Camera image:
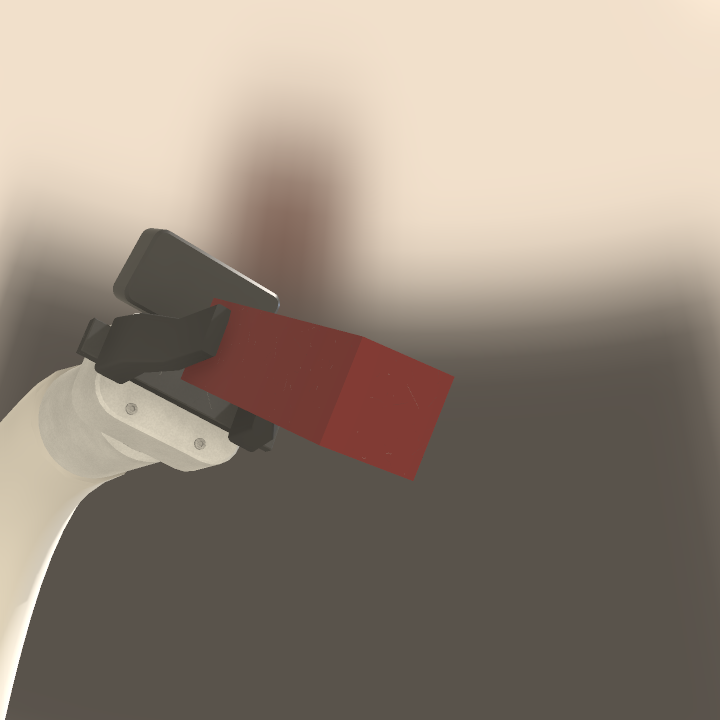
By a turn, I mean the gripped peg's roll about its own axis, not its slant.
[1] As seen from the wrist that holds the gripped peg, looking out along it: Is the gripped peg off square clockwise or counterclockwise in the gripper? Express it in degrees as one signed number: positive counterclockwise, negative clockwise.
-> -7
